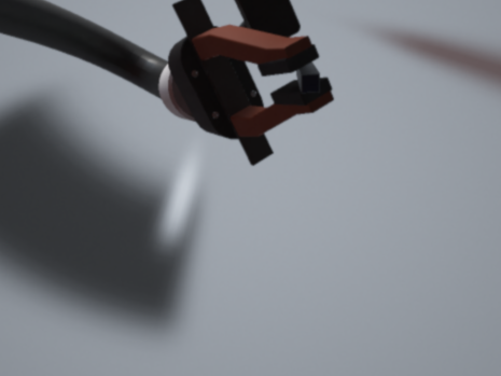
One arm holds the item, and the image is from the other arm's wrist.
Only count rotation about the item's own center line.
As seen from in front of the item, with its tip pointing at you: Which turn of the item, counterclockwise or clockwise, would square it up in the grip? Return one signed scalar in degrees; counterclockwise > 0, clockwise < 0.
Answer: 21

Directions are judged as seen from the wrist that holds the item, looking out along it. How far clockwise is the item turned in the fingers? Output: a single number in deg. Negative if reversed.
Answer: -21

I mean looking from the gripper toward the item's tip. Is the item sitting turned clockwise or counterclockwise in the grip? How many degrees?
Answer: Counterclockwise, 21°
